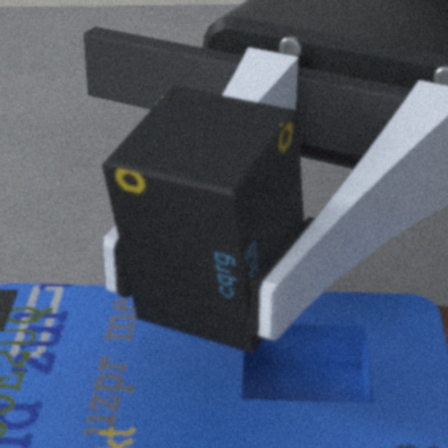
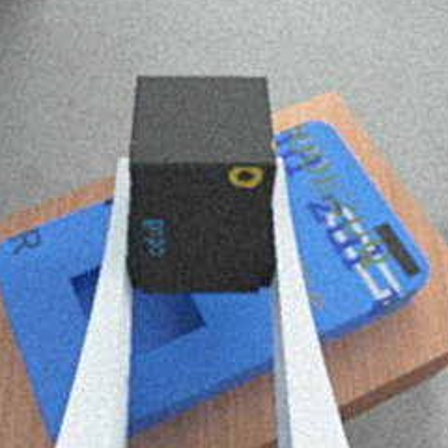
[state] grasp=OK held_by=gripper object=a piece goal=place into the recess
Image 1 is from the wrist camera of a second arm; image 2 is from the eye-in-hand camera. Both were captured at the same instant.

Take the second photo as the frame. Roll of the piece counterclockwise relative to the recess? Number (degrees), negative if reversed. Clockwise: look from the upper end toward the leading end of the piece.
-25

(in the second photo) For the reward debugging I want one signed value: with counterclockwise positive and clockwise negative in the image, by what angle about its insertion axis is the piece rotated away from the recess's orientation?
-25°
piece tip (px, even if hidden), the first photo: [223, 295]
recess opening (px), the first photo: [306, 361]
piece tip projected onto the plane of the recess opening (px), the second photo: [200, 276]
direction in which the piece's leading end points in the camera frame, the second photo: [-0.02, 0.63, 0.78]
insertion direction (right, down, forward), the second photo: [0.00, 0.45, 0.89]
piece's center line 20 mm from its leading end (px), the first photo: [210, 204]
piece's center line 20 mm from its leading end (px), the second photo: [201, 177]
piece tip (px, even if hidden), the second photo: [200, 249]

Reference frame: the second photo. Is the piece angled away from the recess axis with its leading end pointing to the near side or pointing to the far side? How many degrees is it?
12 degrees to the near side

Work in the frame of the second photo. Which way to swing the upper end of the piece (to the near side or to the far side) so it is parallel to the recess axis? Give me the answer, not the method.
near side
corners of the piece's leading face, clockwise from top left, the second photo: [150, 210], [249, 211], [255, 293], [145, 293]

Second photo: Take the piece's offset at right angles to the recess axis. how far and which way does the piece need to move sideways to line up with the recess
14 mm left
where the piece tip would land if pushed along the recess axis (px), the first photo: [223, 356]

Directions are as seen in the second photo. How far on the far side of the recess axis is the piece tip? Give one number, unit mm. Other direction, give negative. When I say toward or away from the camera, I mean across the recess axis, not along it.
4

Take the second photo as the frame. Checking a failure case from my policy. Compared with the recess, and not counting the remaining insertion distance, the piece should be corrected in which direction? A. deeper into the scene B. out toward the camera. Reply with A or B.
B
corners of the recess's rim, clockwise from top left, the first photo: [244, 322], [365, 326], [374, 403], [241, 399]

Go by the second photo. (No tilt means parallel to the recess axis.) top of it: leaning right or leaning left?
right
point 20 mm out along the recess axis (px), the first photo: [312, 265]
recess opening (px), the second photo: [136, 301]
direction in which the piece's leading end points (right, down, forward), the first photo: [0.09, 0.70, 0.71]
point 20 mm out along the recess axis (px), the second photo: [125, 261]

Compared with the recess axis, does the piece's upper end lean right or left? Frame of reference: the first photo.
left

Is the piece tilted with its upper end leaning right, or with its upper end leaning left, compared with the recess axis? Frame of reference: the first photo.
left

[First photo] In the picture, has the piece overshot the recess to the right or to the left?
It has overshot to the left.

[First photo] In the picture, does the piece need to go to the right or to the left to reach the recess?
It needs to go to the right.
